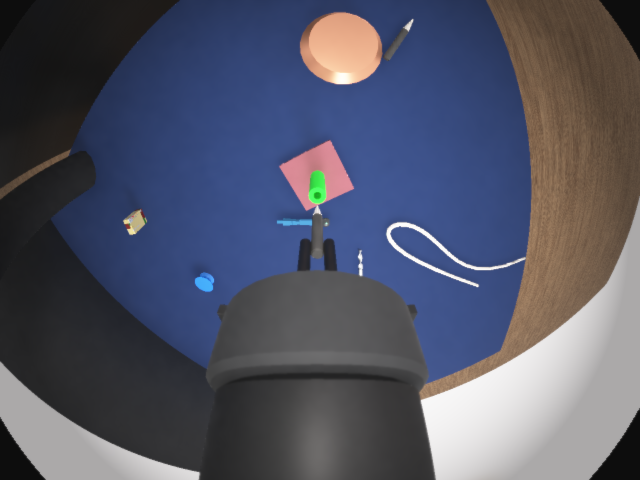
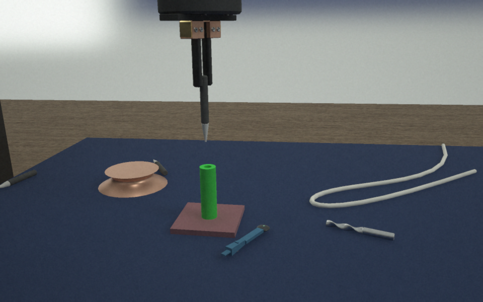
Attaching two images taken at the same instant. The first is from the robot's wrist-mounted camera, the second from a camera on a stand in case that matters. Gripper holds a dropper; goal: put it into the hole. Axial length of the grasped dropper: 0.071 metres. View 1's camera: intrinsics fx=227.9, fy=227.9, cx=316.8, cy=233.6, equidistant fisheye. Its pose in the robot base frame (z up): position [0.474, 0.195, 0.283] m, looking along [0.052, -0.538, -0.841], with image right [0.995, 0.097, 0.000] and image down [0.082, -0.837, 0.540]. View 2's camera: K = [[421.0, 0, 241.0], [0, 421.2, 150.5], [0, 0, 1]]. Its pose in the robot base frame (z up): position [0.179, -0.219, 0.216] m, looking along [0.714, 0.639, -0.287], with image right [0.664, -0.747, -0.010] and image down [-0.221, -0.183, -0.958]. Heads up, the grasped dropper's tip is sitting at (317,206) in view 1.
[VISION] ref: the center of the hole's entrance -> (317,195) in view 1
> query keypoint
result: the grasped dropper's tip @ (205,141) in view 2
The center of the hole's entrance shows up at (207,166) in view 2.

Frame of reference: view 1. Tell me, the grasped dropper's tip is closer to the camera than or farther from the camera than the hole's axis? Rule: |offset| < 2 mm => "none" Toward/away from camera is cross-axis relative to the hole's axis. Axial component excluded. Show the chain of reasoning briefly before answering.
View 1: leading end at (317,206), hole at (317,195)
View 2: leading end at (205,141), hole at (207,166)
Let g be the gap along the axis, d the offset away from view 1's camera, and s the offset to the right in view 1
s ≈ -0.2 mm
In view 1 it looks 9.9 mm out along the axis: 0.39 g + 0.92 d = 9.9
In view 2 it looks 27.0 mm out along the axis: 0.95 g - 0.21 d + 0.24 s = 27.0
Solving: g = 28.2 mm, d = -1.2 mm
Final answer: none
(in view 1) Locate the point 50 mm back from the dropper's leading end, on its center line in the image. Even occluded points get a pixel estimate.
(317,236)
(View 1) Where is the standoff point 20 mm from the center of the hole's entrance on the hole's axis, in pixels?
(317,203)
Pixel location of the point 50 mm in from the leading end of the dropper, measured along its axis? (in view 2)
(204,96)
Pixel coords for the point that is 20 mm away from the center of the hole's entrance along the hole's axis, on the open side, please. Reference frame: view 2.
(207,149)
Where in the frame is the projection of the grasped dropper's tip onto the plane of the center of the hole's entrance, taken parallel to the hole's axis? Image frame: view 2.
(206,166)
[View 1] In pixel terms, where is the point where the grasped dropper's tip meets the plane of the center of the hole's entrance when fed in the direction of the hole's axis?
(317,194)
